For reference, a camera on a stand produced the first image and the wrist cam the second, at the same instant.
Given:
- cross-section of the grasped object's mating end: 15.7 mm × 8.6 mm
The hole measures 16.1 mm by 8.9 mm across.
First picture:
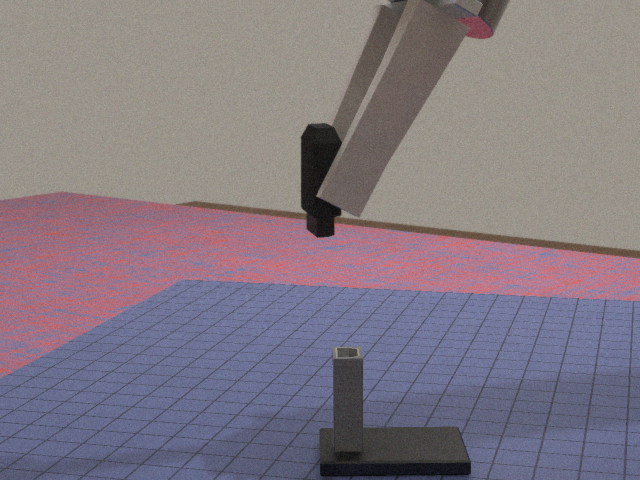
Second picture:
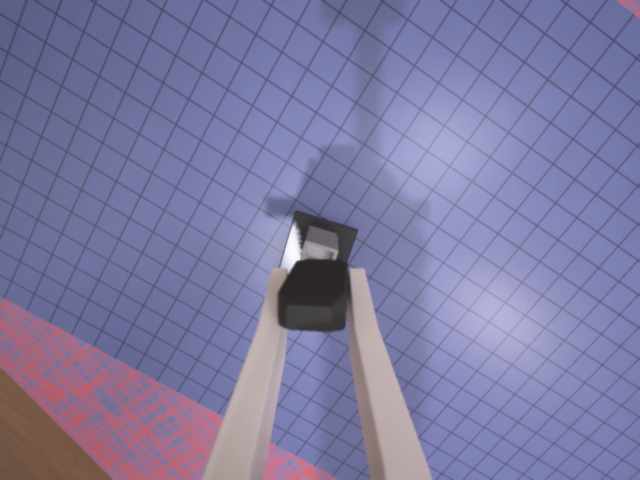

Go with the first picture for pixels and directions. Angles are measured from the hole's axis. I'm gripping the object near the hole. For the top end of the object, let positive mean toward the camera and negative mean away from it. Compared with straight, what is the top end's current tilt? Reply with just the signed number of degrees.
4
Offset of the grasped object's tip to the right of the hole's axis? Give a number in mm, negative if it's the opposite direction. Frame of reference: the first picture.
-11.1
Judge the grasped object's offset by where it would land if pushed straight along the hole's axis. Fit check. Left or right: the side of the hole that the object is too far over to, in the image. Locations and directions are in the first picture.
Left
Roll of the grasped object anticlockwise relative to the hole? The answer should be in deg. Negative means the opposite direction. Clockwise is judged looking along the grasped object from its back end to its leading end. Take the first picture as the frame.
17
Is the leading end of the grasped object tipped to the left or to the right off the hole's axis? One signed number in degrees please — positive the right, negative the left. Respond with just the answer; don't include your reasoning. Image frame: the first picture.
0
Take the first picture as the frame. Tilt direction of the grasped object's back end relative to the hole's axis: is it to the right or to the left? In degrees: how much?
0°
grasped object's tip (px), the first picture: (321,233)
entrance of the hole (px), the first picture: (347,352)
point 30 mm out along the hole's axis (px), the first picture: (347,286)
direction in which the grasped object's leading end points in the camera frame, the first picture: [0.00, 0.97, 0.24]
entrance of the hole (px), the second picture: (318,255)
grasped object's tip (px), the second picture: (323,268)
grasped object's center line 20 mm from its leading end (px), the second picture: (318,285)
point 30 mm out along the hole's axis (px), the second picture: (316,273)
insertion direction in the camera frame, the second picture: [0.03, -0.24, 0.97]
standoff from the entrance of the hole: 53.6 mm
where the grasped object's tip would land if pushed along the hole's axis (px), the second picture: (325,238)
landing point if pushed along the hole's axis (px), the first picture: (322,352)
